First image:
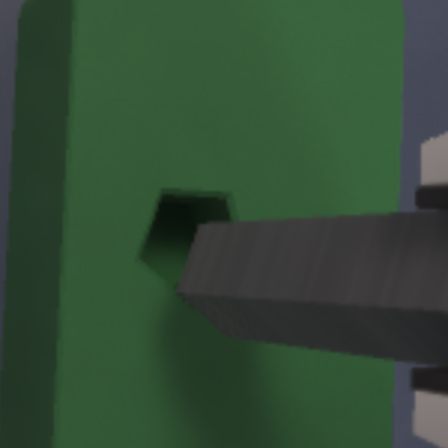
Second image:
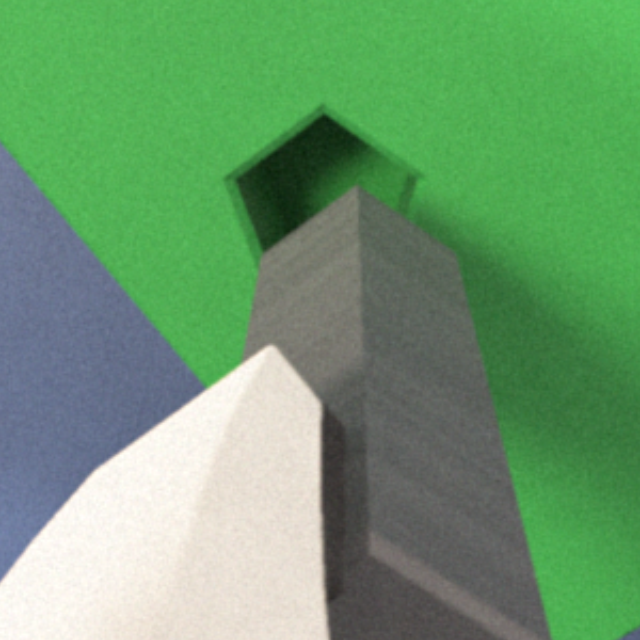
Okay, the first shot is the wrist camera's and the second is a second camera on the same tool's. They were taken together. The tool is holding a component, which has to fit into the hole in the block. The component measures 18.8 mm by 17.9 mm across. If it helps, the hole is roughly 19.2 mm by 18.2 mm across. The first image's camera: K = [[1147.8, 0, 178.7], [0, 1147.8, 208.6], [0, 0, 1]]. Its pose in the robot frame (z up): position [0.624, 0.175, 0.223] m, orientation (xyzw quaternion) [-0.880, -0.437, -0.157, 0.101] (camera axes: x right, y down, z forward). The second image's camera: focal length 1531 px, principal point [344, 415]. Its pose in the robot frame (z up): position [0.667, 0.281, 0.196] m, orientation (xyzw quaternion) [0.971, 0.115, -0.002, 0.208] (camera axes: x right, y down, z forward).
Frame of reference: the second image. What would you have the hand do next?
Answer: Swing the component's back end 3 degrees left and 3 degrees farther from the camera, pivoting on its tip. Move the component 4.5 mm left and 2.9 mm closer to the camera. Then guide it straight in.
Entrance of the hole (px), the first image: [194, 243]
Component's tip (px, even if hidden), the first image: [227, 275]
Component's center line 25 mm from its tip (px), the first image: [309, 278]
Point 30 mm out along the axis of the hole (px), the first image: [271, 240]
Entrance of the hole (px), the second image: [326, 210]
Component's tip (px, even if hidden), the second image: [358, 282]
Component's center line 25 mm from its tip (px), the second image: [361, 368]
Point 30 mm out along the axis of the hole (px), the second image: [304, 307]
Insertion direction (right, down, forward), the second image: [0.05, -0.40, 0.91]
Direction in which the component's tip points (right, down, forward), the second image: [0.00, -0.37, 0.93]
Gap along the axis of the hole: 12.2 mm
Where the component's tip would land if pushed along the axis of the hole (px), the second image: [363, 244]
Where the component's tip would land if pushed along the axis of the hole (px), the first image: [198, 274]
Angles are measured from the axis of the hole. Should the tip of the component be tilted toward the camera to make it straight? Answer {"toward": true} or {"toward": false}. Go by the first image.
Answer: {"toward": false}
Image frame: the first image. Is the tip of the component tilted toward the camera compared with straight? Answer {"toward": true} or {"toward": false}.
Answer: {"toward": true}
